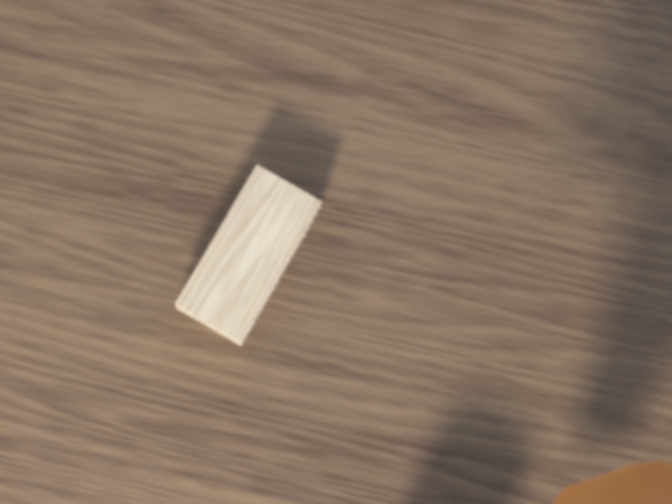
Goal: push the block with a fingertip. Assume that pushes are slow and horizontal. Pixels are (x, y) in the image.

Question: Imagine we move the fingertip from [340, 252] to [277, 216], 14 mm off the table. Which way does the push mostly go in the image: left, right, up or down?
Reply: left

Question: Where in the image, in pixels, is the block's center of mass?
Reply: [249, 255]

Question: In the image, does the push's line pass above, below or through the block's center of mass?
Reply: Above it

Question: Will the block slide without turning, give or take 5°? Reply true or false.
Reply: false
